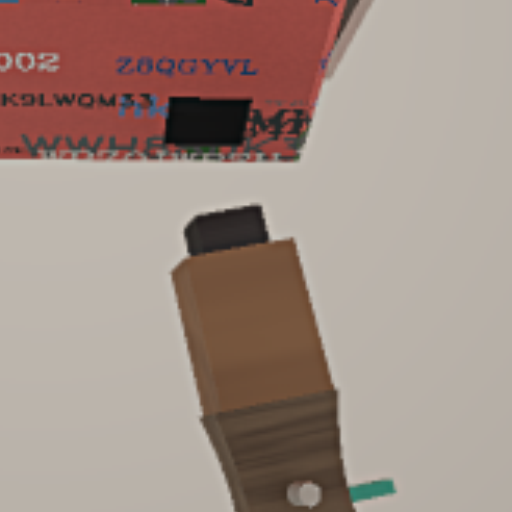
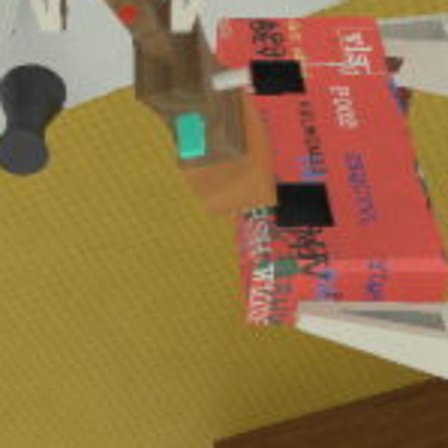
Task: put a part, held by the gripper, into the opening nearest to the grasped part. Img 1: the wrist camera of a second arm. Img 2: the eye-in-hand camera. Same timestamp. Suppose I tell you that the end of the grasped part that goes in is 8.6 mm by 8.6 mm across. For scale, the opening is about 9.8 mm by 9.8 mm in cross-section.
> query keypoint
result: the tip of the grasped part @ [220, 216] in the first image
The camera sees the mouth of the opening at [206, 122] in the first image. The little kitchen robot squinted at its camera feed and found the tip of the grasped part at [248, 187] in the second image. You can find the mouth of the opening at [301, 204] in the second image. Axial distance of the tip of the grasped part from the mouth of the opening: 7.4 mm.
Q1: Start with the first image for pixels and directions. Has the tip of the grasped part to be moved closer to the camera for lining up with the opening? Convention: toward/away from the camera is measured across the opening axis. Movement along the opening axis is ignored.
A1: yes
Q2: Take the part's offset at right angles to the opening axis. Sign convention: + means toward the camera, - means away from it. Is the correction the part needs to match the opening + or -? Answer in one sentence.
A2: The correction is +.
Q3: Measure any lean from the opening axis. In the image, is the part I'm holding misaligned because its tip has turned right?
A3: No
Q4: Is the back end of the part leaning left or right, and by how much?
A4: Right, 8°
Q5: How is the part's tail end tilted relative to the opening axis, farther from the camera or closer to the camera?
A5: farther
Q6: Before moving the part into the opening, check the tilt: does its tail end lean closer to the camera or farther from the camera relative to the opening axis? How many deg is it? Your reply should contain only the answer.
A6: farther, 22°
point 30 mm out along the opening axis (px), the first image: [228, 343]
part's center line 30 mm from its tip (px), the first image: [280, 460]
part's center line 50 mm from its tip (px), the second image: [155, 29]
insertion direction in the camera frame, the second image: [0.01, 0.79, 0.61]
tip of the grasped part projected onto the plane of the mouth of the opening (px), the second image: [245, 215]
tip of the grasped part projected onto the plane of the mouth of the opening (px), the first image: [215, 168]
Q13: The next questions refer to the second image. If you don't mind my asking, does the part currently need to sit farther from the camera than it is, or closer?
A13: farther
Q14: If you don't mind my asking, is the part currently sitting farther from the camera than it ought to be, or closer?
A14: closer
